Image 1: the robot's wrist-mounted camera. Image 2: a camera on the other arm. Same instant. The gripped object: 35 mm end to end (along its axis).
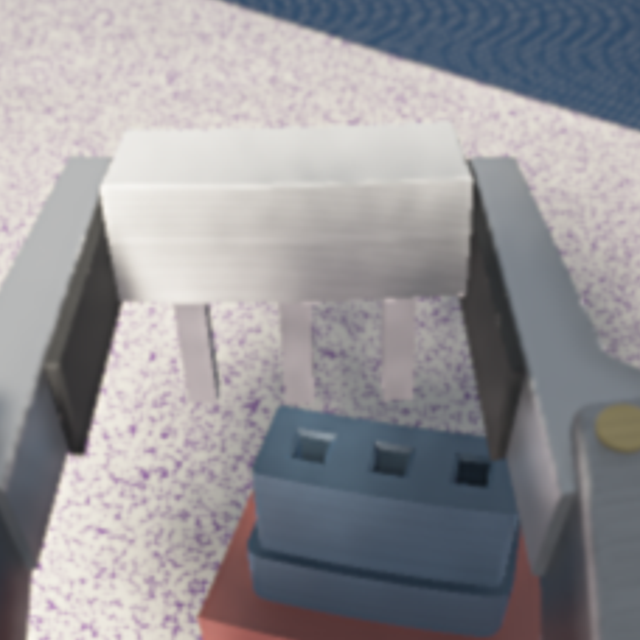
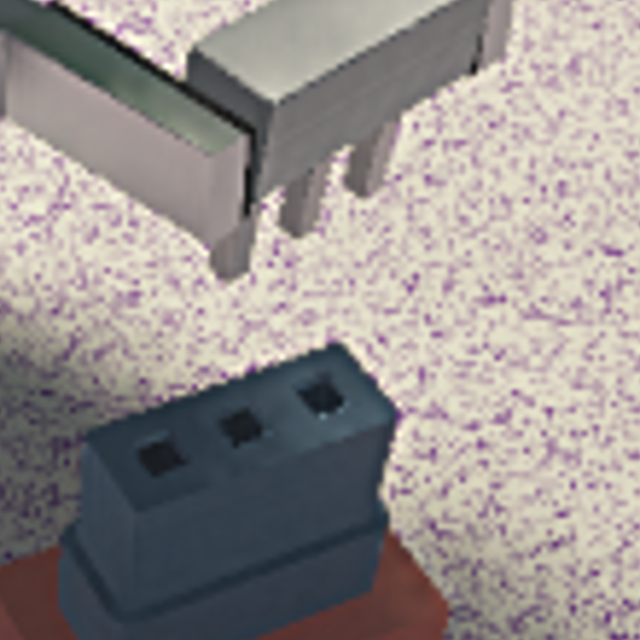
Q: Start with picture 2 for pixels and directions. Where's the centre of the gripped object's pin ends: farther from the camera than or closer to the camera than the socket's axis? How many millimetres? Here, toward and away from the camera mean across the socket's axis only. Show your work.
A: Picture 2: bottom at (296, 228), socket at (242, 423)
Picture 1: bottom at (300, 393), socket at (391, 459)
Let g be the gap along the axis, d the offset away from picture 2's camera, and s the offset to the right in picture 2
s ≈ 2.6 mm
In picture 2 it looks 25.0 mm out along the axis: 0.67 g + 0.75 d - 0.01 s = 25.0
In picture 1 it looks 7.9 mm out along the axis: 0.63 g - 0.54 d + 0.56 s = 7.9
Solving: g = 22.0 mm, d = 13.7 mm
=> Farther, 13.7 mm
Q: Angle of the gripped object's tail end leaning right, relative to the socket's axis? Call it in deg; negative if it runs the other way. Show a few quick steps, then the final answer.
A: Bottom at (296, 228)
30 mm back along its center line: (340, 41)
If it were straight, that would be at (328, 36)
The difference has a component of 12.0 px right
At about 8.92 px/mm, that's 12.0 / 8.92 = 1.3 mm
Its tail end leans asin(1.3 / 30) = 2° that way, so its bottom points left
=> 2
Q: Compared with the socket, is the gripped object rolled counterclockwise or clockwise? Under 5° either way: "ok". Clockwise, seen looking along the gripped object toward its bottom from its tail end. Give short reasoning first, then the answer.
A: Across its bottom, its midline runs from (285, 219) to (306, 236)
Matched to the socket, that would run from (288, 218) to (303, 237)
So it's rolled about 15° counterclockwise
=> Counterclockwise
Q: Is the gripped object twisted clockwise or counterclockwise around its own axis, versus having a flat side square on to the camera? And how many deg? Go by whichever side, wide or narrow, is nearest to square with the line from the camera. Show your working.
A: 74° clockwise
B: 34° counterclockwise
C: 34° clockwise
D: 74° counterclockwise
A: Across its bottom, its midline runs from (285, 219) to (306, 236)
Square to the camera, that would run from (281, 224) to (310, 231)
So it's rolled about 34° clockwise
=> C
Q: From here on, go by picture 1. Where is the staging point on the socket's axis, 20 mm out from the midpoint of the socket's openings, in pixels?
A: (396, 367)
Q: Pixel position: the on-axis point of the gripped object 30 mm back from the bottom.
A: (288, 193)
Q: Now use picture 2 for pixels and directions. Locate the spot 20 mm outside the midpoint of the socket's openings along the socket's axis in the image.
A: (260, 314)
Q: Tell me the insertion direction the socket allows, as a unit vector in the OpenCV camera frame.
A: [0.00, 0.70, 0.71]
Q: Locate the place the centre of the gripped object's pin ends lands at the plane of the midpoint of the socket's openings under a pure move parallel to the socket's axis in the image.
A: (275, 349)
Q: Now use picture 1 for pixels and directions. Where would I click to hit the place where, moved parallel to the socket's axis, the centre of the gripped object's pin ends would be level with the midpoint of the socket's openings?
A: (304, 495)
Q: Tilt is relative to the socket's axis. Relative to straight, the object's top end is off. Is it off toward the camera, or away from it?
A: away
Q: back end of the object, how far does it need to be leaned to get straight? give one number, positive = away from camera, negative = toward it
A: -2°
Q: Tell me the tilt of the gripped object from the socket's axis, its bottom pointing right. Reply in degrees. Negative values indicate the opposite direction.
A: 1
